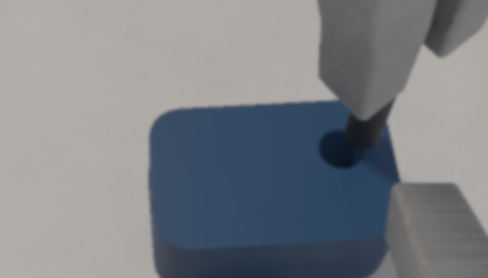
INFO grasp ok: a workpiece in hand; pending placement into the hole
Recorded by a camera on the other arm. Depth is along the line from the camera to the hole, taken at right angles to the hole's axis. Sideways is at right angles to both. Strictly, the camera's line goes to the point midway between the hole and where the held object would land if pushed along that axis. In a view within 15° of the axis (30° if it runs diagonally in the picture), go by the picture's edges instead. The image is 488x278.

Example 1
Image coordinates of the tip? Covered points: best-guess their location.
[362, 134]
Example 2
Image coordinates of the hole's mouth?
[341, 148]
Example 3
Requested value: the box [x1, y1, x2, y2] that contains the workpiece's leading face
[347, 121, 376, 147]
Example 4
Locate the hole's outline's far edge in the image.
[347, 131]
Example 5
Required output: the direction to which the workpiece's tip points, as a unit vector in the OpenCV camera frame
[0.05, 0.43, 0.90]
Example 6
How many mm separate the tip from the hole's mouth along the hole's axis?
3 mm
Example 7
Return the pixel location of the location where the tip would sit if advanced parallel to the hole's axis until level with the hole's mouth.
[359, 141]
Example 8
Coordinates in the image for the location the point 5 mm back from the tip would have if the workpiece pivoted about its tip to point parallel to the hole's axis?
[367, 121]
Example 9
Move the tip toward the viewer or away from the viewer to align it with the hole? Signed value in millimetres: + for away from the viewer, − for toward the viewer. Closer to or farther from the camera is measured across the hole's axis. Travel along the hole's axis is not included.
-3
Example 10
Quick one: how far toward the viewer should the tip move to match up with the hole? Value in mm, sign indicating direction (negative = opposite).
+3
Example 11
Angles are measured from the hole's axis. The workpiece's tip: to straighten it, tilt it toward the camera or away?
Toward, by 7°.
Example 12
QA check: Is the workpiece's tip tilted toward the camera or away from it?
The tip is tilted 7° away from the camera.
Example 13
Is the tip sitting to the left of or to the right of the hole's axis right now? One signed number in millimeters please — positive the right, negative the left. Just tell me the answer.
+3
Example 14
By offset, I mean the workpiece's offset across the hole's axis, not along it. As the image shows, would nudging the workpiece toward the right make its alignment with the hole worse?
Yes
